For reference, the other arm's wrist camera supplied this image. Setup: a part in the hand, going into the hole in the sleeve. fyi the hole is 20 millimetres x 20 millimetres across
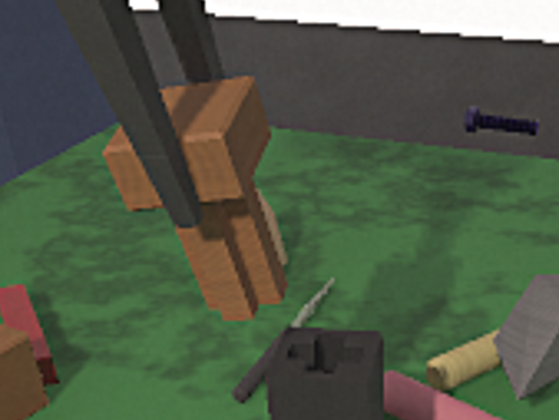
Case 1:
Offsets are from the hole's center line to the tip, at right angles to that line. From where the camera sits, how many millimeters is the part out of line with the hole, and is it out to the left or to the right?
18 mm, to the left

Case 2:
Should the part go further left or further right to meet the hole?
right

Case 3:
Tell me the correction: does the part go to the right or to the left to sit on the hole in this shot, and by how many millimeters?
To the right, 18 millimeters

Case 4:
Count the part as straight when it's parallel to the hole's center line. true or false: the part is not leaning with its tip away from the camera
false

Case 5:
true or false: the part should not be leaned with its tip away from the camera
true

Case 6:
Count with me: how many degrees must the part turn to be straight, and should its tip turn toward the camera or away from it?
6 degrees, toward the camera.

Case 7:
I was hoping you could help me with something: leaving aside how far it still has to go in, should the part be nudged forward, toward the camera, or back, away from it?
forward

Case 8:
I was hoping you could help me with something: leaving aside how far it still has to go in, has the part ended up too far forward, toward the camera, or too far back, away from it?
back

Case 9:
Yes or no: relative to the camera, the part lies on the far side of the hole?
Yes

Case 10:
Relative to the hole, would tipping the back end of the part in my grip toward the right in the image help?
Yes

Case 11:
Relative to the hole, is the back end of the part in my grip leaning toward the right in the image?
No

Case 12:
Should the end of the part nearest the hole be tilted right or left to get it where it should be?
left
